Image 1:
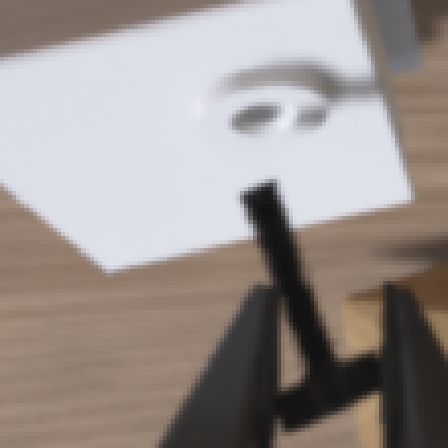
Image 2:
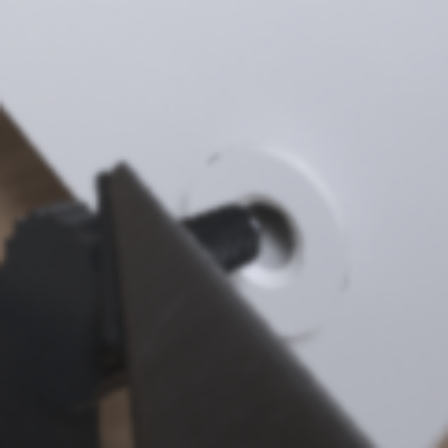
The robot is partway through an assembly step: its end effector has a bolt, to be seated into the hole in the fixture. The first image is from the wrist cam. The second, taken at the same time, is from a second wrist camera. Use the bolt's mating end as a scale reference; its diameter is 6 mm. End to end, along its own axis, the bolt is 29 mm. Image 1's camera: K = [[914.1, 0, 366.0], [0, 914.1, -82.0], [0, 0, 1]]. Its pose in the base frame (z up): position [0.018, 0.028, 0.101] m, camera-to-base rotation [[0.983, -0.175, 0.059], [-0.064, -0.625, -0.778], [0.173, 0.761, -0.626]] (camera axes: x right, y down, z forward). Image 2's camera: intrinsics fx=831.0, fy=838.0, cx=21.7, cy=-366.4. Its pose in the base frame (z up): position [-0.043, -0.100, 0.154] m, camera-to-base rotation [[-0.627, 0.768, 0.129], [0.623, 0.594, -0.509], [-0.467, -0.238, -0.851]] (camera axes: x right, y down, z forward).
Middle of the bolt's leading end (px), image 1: (257, 187)
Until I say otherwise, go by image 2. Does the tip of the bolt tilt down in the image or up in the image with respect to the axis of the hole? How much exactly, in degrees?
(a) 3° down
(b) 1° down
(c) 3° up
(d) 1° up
a
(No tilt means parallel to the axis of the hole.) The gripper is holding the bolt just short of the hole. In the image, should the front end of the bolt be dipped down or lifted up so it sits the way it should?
up
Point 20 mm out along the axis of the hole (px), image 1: (279, 259)
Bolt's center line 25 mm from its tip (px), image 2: (83, 293)
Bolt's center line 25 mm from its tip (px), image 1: (324, 374)
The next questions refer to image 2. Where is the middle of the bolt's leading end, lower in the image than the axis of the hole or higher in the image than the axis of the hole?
Higher
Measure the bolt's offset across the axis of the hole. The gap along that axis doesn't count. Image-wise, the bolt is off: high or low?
High
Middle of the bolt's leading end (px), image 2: (239, 233)
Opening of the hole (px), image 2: (262, 239)
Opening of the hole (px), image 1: (263, 119)
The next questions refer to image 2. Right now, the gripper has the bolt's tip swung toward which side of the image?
Right
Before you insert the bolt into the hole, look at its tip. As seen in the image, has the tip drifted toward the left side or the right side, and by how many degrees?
The right side, 20 degrees
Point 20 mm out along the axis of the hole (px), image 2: (218, 317)
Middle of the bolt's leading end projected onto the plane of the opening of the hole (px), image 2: (257, 206)
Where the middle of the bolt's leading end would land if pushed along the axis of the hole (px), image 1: (251, 130)
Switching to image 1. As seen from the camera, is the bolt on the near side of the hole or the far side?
far
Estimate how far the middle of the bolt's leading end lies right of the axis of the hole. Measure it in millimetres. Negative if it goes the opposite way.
-1.8
